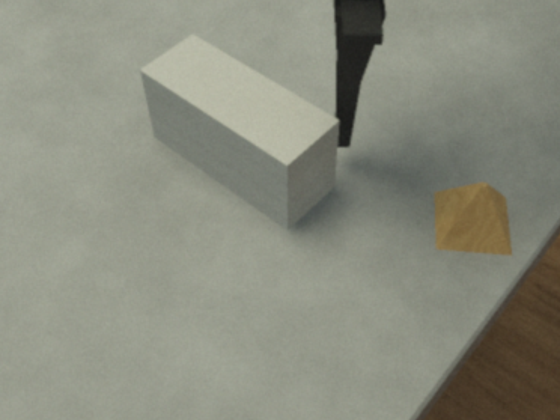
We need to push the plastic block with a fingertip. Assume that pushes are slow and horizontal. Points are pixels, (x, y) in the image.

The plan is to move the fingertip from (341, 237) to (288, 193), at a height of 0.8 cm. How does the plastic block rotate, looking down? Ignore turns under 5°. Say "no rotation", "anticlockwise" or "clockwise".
no rotation
